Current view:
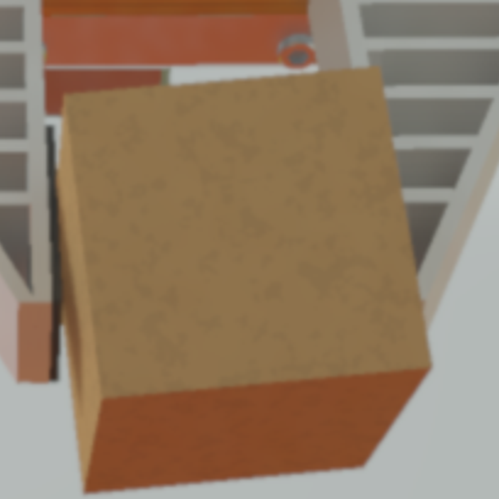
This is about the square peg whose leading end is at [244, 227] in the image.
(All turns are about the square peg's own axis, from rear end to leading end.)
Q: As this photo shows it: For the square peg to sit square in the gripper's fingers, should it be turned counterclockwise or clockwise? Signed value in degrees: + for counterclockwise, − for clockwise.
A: -5

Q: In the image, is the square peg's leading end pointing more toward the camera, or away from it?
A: toward
